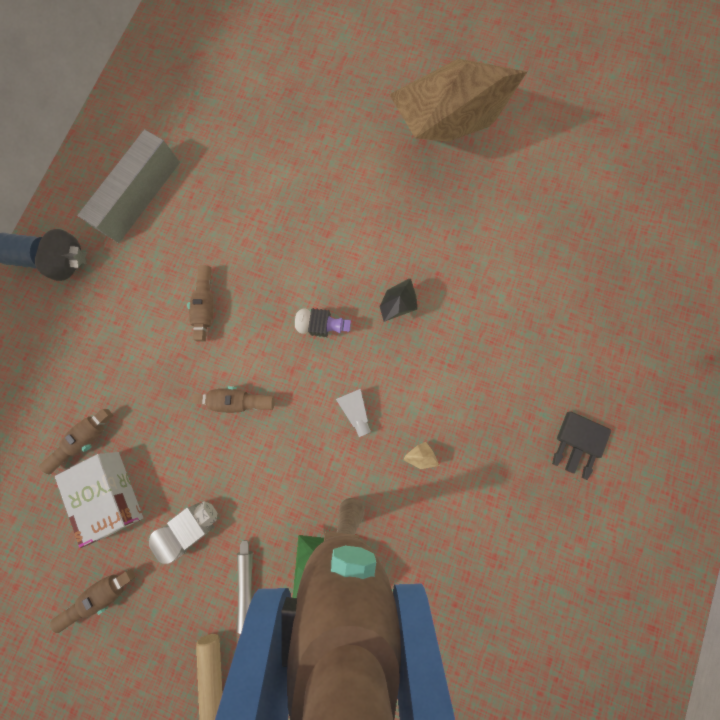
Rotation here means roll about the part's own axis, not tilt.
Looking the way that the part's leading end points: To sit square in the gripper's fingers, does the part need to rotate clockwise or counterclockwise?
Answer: Counterclockwise
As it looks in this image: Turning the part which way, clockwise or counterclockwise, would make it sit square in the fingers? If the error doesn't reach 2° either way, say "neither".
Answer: Counterclockwise
